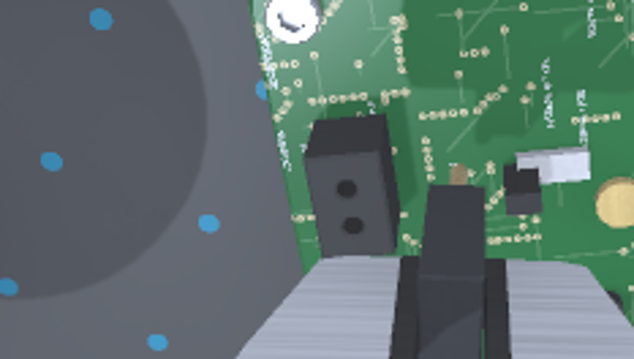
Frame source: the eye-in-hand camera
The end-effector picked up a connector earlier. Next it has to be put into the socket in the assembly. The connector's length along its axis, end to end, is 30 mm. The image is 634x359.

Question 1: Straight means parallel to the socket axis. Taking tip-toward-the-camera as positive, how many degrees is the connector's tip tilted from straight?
-4 degrees
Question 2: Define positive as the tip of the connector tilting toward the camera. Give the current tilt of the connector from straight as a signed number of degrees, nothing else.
-4
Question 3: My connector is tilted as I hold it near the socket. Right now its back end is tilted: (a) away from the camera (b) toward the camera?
b
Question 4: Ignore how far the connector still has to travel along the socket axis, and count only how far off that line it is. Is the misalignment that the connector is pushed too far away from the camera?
No
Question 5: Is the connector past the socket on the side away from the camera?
No
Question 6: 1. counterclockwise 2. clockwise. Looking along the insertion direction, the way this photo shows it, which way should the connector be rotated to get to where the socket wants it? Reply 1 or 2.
1
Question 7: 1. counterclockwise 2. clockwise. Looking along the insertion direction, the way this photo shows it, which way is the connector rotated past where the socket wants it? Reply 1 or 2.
2
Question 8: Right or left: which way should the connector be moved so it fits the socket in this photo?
left
